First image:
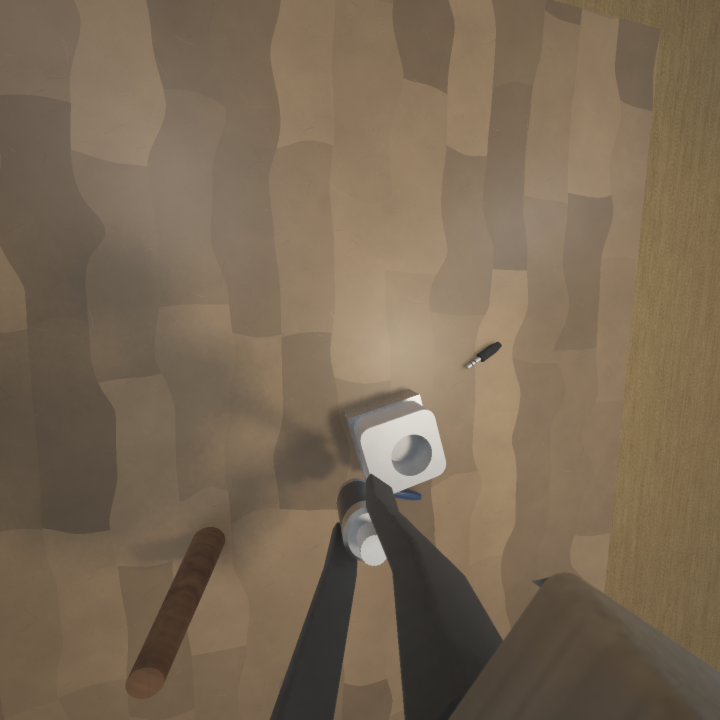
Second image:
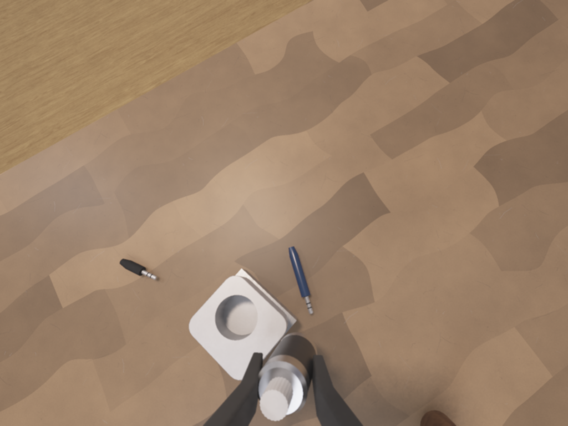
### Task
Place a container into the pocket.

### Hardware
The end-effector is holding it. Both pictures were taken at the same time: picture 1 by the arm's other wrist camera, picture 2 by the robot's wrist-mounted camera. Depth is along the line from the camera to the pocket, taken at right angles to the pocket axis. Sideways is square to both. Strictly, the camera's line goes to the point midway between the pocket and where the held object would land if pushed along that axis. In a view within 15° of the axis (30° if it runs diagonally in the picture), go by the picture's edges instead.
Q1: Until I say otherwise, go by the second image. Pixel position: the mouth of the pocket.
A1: (236, 317)
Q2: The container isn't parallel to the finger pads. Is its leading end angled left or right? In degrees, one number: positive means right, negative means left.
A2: 11
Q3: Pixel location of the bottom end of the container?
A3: (297, 351)
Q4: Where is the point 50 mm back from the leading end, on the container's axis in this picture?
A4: (279, 392)
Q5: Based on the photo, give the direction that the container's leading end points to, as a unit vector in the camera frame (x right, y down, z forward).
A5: [0.21, 0.09, 0.97]
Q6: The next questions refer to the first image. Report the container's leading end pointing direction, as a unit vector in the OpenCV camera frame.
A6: [-0.15, 0.11, 0.98]
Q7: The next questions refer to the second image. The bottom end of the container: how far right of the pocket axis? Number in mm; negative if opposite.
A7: 40.2
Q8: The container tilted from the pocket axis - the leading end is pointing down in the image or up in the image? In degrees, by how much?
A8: up, 8°
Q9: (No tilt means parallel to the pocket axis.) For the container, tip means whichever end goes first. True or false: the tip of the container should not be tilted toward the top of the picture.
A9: True
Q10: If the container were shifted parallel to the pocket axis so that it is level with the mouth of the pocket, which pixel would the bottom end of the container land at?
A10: (297, 350)
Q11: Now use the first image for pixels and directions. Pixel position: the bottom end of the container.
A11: (355, 497)
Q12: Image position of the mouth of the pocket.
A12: (412, 455)
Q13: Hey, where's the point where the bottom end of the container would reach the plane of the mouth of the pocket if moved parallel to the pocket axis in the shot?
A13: (354, 495)
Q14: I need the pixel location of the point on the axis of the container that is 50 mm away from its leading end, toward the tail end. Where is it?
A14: (370, 537)
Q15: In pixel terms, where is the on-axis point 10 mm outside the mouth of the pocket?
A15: (417, 462)
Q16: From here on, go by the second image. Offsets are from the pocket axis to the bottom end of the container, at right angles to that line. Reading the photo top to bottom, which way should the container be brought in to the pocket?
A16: Toward the top
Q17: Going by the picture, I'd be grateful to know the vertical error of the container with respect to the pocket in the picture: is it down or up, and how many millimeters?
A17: Down, 20.0 mm
